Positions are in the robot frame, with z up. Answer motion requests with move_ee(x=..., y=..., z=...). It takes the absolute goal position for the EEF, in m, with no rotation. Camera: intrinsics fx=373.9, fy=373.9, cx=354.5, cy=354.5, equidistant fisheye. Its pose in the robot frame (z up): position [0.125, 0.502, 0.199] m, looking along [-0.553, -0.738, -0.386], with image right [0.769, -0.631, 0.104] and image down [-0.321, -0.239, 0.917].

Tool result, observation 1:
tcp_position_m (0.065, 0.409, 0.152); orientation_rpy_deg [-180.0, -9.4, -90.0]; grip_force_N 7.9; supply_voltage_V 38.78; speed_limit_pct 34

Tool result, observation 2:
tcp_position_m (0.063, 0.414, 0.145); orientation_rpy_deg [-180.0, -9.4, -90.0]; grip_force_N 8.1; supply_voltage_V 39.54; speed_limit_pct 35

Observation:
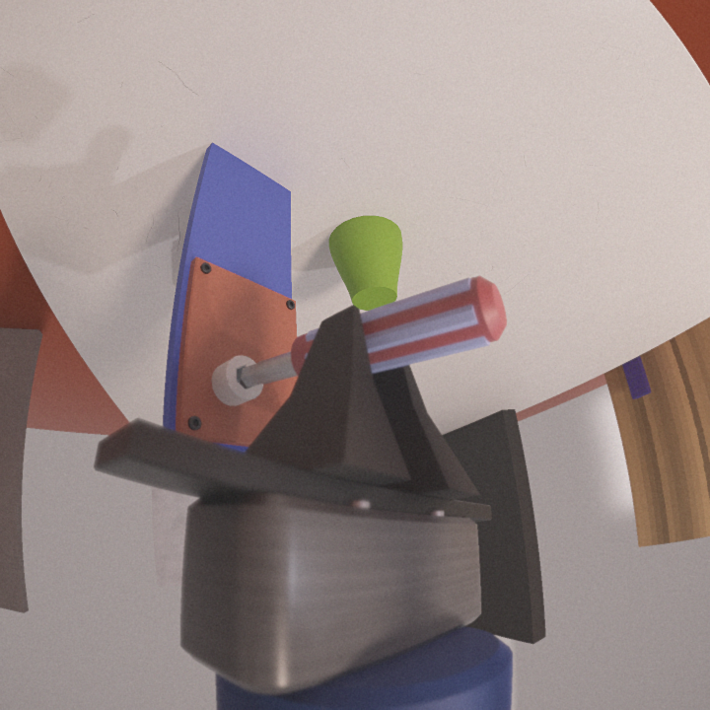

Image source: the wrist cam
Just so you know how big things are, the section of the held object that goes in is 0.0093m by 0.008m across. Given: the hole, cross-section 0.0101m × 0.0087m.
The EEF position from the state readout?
(0.063, 0.414, 0.145)
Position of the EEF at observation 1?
(0.065, 0.409, 0.152)
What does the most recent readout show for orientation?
[-180.0, -9.4, -90.0]
